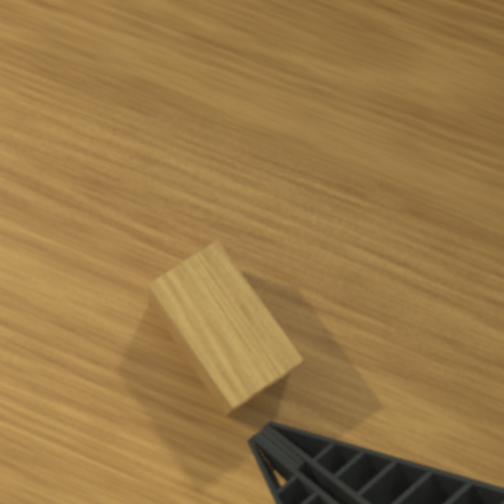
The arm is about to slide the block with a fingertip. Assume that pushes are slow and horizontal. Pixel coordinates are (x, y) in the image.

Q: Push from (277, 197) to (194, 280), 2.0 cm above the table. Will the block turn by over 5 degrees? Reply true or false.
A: true
